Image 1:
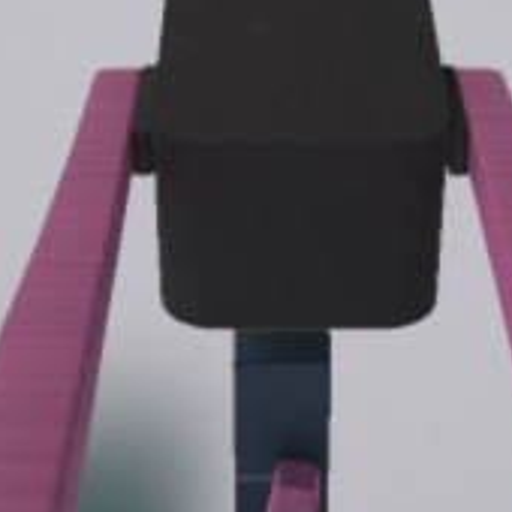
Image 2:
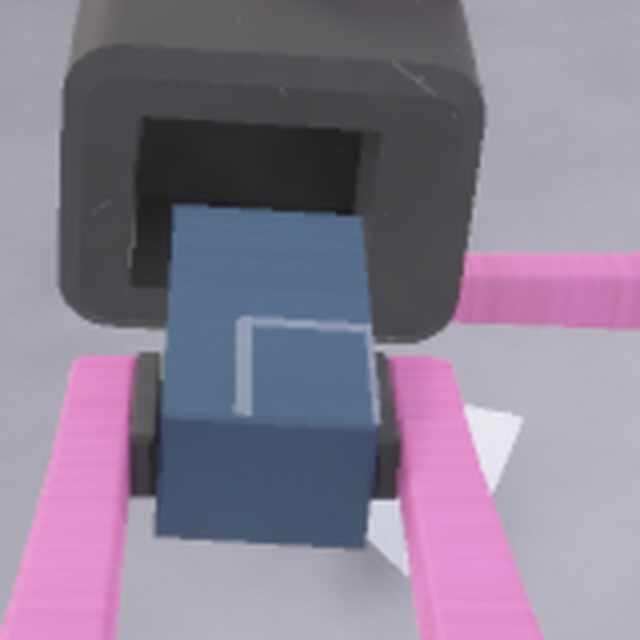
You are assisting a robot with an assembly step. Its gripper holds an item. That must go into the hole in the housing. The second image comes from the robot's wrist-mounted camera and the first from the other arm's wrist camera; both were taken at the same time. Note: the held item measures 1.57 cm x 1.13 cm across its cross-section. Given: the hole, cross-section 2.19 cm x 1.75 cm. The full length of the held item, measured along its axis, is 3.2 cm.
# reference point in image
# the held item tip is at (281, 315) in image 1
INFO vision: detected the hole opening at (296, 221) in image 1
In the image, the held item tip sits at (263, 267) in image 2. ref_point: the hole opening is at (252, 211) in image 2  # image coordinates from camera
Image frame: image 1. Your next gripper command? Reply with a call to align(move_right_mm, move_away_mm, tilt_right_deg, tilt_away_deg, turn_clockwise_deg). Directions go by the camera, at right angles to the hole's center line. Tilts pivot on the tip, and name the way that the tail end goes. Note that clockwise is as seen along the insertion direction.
align(1.6, 0.8, 0, 0, 0)
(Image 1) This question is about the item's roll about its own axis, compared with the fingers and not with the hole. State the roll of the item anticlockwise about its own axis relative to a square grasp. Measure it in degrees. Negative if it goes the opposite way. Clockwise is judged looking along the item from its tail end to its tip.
-4
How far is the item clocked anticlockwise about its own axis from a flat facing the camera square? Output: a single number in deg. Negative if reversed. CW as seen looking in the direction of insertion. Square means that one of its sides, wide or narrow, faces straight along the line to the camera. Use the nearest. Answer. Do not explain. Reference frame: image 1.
-1
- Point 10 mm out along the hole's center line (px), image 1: (295, 289)
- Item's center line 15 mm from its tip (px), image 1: (281, 408)
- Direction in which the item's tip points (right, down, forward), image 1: [0.00, -0.86, -0.52]
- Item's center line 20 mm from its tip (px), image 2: (264, 393)
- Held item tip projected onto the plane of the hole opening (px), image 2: (262, 195)
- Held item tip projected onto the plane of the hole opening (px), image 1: (282, 225)
